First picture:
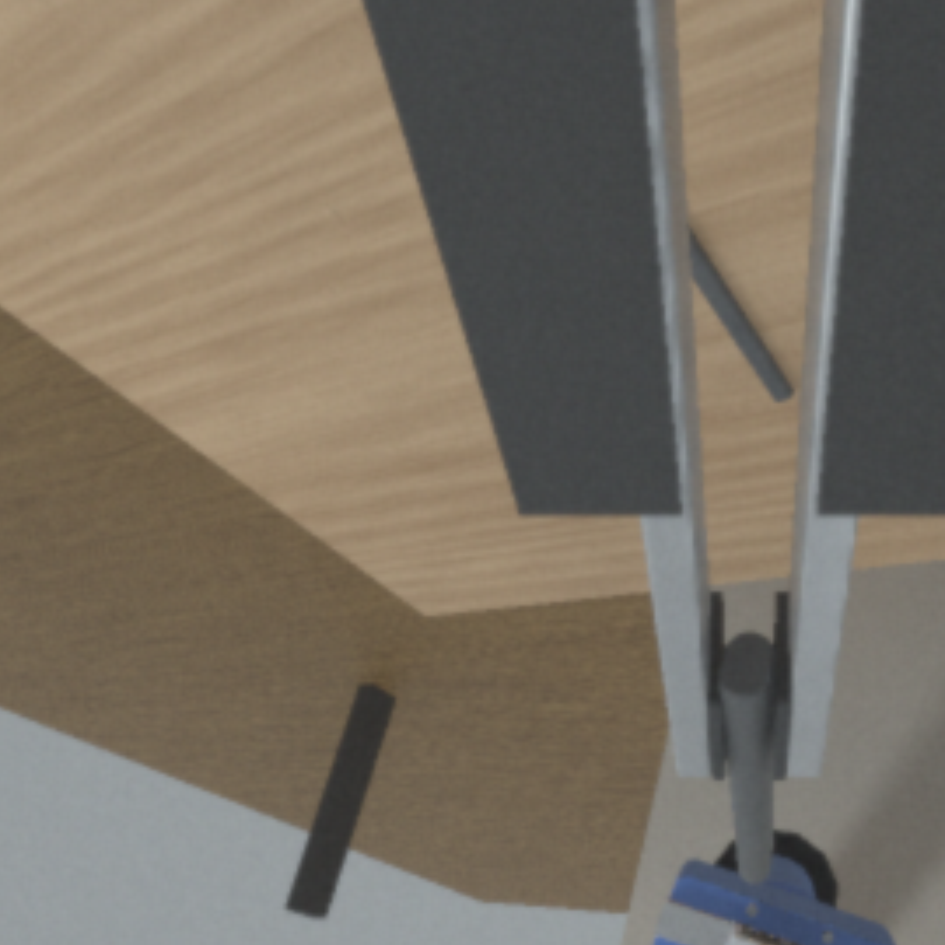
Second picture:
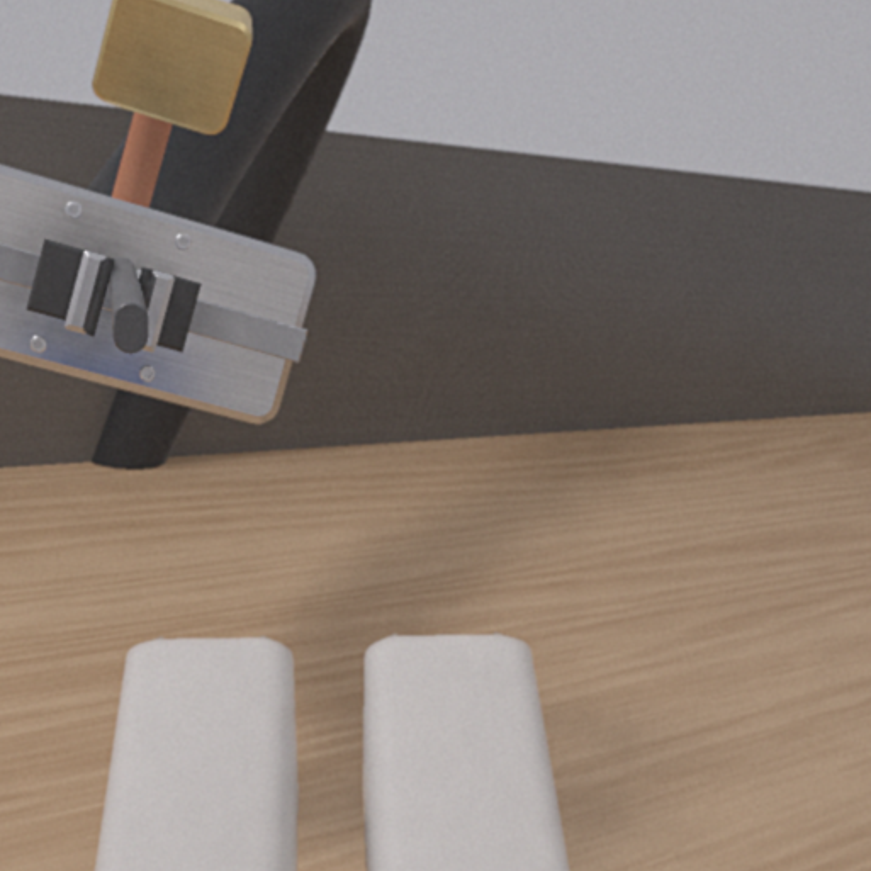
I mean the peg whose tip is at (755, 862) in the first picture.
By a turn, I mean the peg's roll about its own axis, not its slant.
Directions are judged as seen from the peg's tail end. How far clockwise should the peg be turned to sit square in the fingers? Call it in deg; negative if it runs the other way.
-13
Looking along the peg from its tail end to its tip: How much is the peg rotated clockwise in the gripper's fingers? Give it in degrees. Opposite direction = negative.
13
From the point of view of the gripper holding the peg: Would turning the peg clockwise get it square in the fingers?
no
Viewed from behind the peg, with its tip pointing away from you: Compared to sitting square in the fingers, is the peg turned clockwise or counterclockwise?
clockwise
